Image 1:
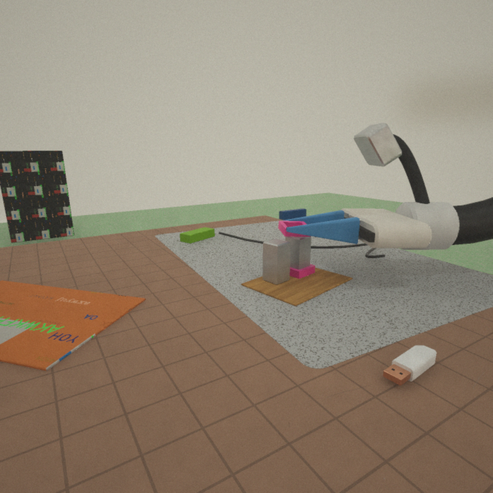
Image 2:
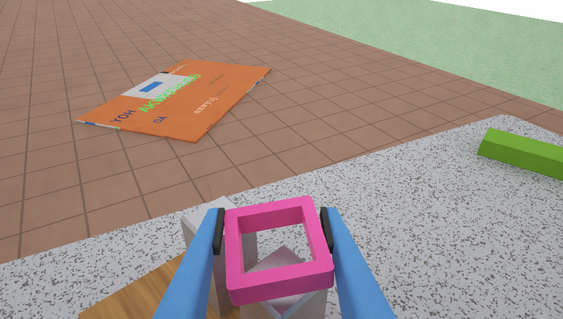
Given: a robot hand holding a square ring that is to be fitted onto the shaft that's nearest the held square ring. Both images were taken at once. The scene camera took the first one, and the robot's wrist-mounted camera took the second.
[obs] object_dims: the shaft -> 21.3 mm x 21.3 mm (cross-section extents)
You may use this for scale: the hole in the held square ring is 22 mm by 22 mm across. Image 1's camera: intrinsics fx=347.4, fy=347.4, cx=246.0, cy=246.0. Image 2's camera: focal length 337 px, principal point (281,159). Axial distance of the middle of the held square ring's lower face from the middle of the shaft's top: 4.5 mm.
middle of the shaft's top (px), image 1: (298,235)
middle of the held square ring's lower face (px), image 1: (294,232)
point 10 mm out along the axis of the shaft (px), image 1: (298,227)
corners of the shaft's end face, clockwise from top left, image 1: (286,235), (296,233), (309,235), (299,238)
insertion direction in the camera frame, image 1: [0.01, 0.96, 0.27]
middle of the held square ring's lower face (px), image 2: (276,254)
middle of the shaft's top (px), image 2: (282,277)
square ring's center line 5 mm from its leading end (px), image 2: (275,244)
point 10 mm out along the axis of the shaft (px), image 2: (282,256)
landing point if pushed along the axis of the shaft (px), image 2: (276,263)
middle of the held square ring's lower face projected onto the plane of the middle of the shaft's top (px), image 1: (293,236)
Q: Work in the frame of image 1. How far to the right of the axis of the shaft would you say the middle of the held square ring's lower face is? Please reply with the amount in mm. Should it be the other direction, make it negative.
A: -5.0
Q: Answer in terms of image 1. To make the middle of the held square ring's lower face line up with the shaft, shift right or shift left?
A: right
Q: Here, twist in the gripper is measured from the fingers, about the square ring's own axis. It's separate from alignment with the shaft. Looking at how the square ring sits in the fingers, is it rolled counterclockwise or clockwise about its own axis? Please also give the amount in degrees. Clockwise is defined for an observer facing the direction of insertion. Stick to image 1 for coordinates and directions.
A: 7.3° counterclockwise
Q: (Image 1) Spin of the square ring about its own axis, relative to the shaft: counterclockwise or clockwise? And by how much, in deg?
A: 33.8° clockwise
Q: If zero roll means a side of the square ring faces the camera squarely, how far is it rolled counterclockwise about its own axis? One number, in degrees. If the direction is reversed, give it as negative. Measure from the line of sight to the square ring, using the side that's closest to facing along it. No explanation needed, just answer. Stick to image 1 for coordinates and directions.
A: 19.2
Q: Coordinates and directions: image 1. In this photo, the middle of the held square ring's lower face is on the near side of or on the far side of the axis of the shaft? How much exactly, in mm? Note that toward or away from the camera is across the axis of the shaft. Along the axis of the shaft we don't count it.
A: 2.8 mm to the near side
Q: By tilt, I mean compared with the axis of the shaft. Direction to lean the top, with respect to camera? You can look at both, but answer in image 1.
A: Away from the camera.
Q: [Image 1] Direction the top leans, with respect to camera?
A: Toward the camera.
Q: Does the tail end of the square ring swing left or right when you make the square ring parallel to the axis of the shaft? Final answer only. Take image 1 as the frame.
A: left
